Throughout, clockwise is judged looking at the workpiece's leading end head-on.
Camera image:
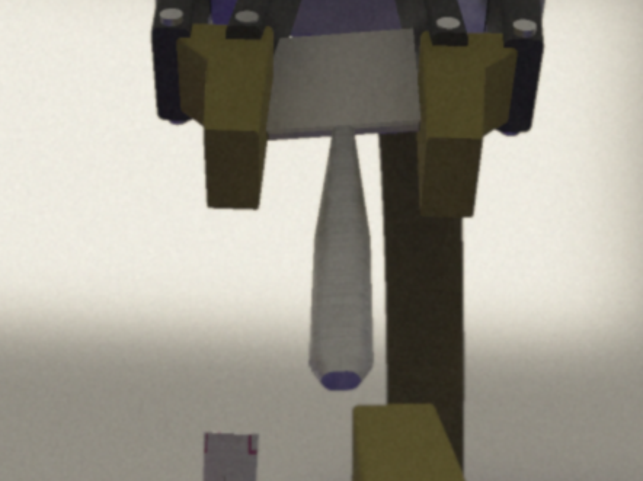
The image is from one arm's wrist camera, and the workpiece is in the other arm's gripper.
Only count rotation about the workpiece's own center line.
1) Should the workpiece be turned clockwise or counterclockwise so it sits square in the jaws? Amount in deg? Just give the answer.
Clockwise, 6.1 deg
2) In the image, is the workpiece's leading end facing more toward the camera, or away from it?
Toward
